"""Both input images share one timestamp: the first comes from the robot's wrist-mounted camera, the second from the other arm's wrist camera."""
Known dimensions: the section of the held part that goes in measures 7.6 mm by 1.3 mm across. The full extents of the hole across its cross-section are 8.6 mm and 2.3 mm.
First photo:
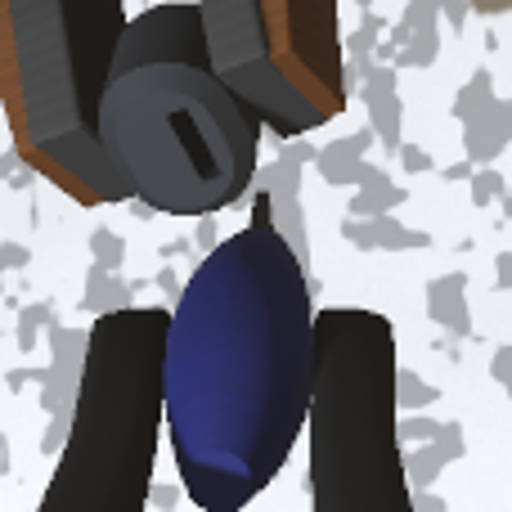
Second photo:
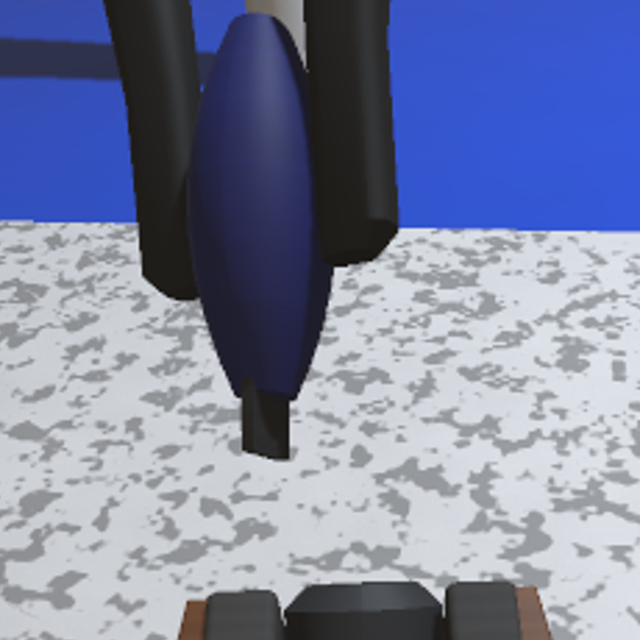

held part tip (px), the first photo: (266, 223)
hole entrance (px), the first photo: (194, 145)
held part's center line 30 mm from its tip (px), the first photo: (230, 418)
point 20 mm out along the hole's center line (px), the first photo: (174, 253)
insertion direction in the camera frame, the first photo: [0.02, -0.43, 0.90]
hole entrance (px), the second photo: (340, 584)
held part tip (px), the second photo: (266, 456)
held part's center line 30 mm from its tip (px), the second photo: (262, 129)
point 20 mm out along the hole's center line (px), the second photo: (330, 365)
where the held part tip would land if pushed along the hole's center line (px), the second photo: (273, 586)
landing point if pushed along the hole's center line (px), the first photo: (274, 156)
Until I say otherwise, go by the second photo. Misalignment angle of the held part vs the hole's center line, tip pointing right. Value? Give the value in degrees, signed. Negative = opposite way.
-2
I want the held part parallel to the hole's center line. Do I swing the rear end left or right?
left
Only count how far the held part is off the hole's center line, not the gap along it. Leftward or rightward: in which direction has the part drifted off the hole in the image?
Leftward
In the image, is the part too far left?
Yes
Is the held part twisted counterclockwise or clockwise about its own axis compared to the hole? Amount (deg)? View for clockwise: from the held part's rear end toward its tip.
clockwise, 20°
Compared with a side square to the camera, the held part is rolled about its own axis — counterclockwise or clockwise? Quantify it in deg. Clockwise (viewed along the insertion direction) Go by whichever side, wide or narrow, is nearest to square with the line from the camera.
clockwise, 27°
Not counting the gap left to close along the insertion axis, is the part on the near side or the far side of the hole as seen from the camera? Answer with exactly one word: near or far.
far
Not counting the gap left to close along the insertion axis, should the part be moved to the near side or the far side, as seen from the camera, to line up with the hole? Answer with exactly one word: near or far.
near
